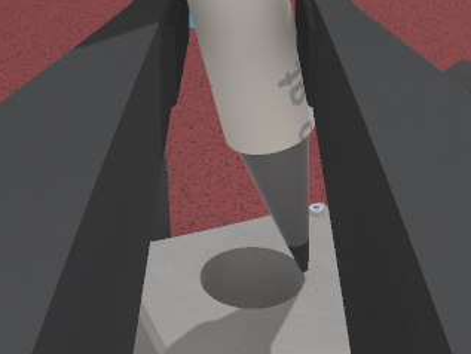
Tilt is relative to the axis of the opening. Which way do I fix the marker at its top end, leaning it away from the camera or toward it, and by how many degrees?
Away from the camera, 8°
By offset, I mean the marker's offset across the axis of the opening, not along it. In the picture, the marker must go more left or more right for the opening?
More left
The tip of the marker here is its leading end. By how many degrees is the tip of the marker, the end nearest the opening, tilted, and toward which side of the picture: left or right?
12° to the right
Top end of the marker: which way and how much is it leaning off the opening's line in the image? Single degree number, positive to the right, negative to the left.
-12°
